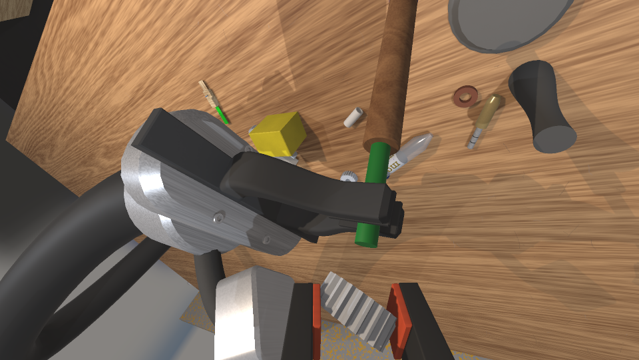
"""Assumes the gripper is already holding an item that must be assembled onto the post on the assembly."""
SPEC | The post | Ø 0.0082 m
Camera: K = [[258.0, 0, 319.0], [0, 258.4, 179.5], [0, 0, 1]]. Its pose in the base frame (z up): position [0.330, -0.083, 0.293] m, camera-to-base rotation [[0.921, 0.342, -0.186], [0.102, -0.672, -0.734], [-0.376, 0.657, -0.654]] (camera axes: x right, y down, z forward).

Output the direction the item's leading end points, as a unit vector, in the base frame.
[0.21, 0.35, -0.91]

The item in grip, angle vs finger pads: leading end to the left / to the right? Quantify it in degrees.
35° right

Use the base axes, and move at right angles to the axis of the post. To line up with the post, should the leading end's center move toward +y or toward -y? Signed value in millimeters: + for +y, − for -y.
-0.1

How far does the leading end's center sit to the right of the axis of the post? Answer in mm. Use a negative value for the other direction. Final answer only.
+1.5

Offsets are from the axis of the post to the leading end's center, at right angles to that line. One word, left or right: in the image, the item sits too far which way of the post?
right

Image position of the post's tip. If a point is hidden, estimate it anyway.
(365, 244)

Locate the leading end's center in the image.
(362, 294)

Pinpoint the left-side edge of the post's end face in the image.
(354, 242)

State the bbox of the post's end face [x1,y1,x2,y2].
[354, 241, 377, 248]

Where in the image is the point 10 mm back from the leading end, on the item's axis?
(346, 322)

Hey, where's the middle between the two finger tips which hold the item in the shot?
(353, 300)

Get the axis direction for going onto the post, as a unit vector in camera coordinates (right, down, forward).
[0.22, -0.89, 0.39]

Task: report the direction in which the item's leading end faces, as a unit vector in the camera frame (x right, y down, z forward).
[0.57, -0.76, 0.30]

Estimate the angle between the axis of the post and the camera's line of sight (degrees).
79

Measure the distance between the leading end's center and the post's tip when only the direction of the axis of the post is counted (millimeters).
16.6

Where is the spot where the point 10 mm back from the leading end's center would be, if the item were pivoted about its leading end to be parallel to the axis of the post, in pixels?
(357, 328)

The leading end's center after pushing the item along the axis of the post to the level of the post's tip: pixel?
(369, 245)
